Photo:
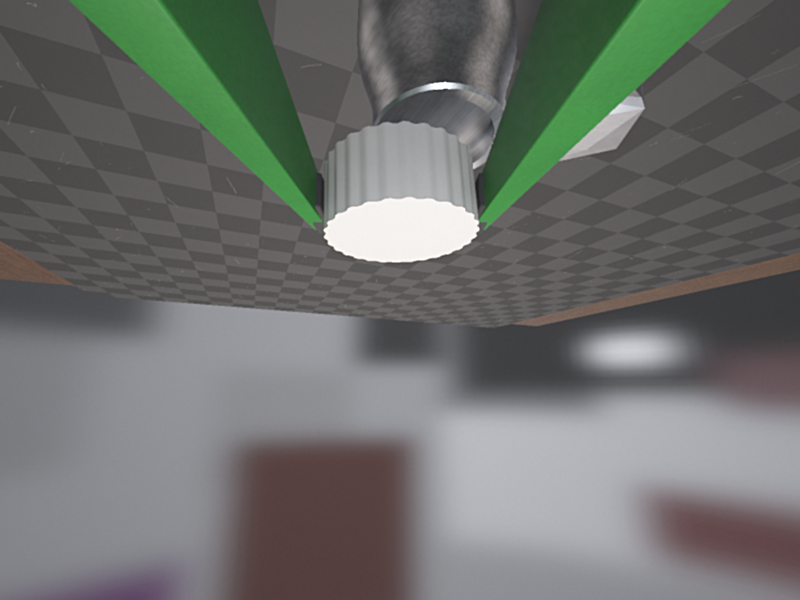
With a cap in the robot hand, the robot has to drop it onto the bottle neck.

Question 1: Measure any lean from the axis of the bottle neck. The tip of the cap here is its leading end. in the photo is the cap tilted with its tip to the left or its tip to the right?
left
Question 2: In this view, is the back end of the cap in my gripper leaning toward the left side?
No
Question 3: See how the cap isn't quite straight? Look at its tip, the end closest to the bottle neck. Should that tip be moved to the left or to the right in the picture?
Right
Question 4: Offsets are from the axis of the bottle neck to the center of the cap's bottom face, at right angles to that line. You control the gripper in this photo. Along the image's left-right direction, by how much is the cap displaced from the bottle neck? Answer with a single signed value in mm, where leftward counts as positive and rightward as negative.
+15.5 mm
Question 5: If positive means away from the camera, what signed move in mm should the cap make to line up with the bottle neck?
-3.4 mm
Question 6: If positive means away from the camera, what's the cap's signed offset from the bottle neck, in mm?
+3.4 mm
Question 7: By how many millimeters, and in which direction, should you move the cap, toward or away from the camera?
3.4 mm toward the camera
